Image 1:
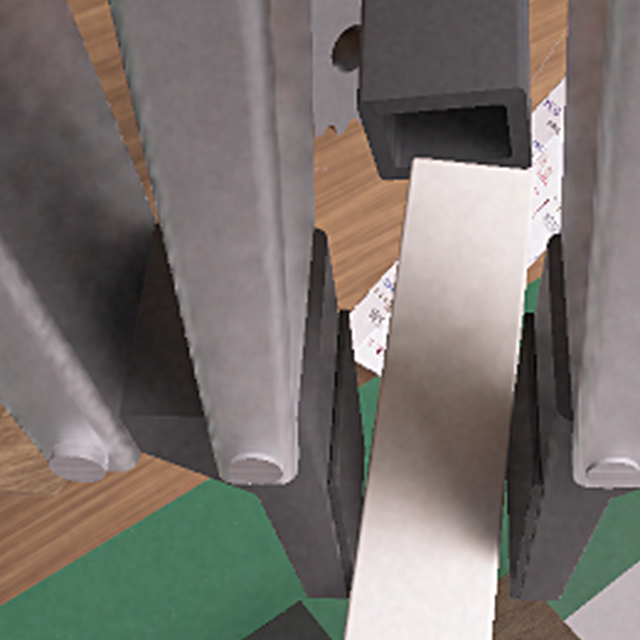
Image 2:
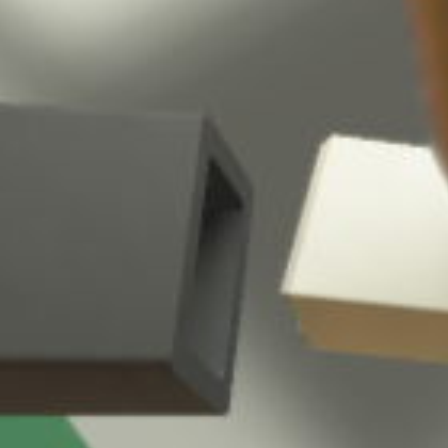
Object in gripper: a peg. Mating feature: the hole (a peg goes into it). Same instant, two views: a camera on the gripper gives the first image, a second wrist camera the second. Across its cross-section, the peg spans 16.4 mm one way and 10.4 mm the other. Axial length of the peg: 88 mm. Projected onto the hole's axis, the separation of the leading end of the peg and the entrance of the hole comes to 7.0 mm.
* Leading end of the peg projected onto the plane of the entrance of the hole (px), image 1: (473, 141)
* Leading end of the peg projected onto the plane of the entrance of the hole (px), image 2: (225, 239)
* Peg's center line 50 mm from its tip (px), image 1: (431, 533)
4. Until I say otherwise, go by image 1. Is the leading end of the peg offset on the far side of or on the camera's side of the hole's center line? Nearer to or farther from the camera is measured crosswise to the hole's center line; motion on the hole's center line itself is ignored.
Far side
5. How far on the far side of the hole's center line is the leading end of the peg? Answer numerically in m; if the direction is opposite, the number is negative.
+0.0008
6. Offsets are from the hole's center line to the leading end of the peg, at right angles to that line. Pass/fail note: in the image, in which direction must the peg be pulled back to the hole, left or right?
Left
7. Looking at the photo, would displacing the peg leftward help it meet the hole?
Yes
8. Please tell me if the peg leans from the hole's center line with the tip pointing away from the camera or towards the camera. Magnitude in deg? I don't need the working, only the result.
0°
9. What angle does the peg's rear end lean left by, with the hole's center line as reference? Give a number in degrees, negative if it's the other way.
+6
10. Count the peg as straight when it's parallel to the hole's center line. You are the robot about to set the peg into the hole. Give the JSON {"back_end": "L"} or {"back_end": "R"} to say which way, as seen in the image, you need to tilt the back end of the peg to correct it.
{"back_end": "R"}
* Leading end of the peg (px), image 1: (473, 184)
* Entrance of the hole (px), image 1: (448, 137)
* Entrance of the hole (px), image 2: (216, 269)
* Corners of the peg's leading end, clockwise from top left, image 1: (418, 156), (530, 168), (524, 209), (419, 198)
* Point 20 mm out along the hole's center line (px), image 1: (447, 263)
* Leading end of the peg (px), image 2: (310, 241)
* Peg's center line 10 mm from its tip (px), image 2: (427, 255)
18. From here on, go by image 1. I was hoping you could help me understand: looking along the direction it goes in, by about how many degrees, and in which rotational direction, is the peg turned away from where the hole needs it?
9° clockwise
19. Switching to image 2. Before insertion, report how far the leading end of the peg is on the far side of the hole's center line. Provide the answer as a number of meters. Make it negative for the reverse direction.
+0.0023
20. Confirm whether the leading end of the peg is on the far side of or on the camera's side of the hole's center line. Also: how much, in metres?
Far side, 0.0023 m
